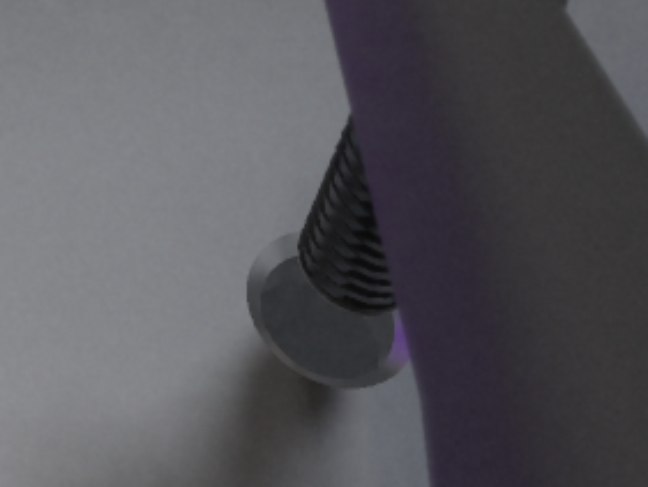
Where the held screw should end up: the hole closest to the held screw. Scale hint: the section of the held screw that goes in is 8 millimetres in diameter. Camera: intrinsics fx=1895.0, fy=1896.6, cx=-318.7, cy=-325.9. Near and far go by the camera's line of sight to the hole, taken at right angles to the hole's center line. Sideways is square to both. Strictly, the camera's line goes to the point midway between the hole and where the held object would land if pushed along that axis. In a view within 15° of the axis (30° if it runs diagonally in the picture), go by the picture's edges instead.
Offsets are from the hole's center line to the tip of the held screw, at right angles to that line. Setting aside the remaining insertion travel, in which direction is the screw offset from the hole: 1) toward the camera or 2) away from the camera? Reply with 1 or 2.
1
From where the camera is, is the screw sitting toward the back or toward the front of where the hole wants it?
front
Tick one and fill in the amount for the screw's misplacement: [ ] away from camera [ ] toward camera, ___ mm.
Toward camera, 1.8 mm
